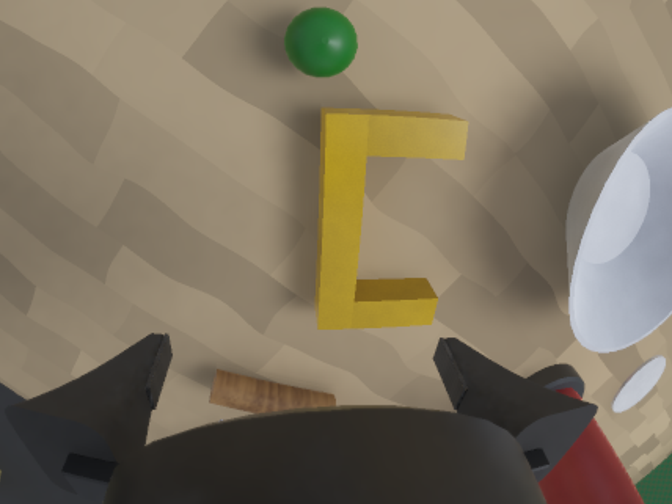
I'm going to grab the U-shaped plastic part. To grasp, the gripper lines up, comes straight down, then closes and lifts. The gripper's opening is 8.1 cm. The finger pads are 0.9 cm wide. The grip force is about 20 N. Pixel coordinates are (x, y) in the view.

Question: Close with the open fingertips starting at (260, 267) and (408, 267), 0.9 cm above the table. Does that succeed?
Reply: Yes
